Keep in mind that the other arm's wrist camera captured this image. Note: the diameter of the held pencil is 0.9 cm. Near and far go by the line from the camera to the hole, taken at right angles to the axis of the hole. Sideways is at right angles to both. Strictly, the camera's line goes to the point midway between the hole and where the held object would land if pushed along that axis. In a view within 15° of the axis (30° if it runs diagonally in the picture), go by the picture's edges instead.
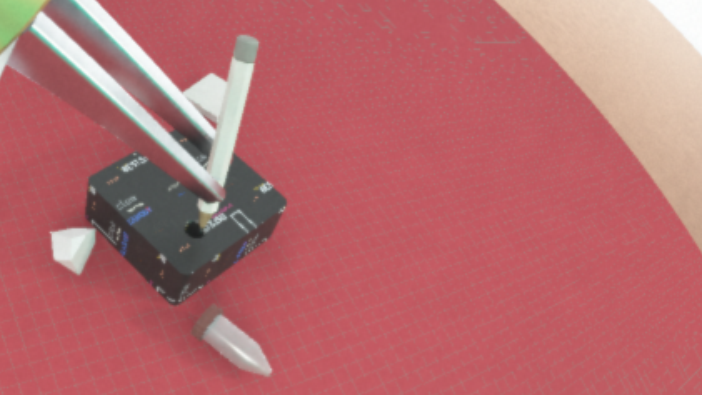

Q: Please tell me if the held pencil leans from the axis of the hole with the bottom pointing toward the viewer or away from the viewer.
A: toward
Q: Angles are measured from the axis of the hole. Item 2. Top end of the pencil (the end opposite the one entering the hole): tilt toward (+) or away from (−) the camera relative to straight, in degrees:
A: -17.9°
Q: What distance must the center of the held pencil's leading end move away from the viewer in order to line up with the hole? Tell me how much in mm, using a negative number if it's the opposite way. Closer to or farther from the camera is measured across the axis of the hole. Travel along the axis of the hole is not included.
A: 4.5
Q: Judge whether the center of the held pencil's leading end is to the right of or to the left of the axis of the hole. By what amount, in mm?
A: right, 2.9 mm
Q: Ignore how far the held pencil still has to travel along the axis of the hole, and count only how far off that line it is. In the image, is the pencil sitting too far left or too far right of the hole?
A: Right
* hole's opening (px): [195, 229]
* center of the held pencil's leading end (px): [200, 231]
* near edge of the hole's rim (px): [192, 236]
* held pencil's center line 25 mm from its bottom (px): [213, 185]
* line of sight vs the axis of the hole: 39.6°
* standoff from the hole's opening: 5.1 mm
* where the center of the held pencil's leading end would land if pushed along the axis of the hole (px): [198, 238]
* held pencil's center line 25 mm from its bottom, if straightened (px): [213, 197]
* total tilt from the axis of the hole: 18.3°
